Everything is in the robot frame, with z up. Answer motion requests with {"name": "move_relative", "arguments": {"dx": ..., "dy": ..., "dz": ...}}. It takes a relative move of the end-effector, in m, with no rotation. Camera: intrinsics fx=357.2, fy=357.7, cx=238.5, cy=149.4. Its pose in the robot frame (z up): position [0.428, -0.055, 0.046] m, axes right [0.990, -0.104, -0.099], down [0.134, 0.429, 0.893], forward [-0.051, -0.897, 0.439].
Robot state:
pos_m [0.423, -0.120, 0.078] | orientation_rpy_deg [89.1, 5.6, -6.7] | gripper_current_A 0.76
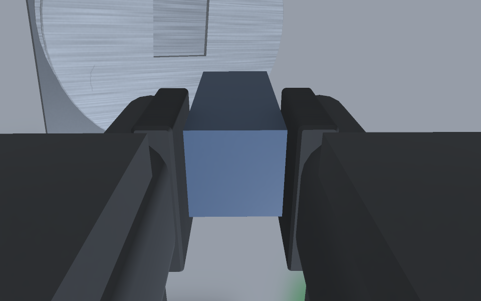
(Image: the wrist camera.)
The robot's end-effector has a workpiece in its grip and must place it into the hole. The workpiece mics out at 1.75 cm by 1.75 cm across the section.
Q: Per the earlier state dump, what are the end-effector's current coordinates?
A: [0.423, -0.120, 0.078]

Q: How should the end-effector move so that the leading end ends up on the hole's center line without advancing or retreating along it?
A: {"name": "move_relative", "arguments": {"dx": -0.001, "dy": 0.001, "dz": -0.015}}

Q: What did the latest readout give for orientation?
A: [89.1, 5.6, -6.7]

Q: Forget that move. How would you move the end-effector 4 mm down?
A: {"name": "move_relative", "arguments": {"dx": 0.000, "dy": 0.000, "dz": -0.004}}
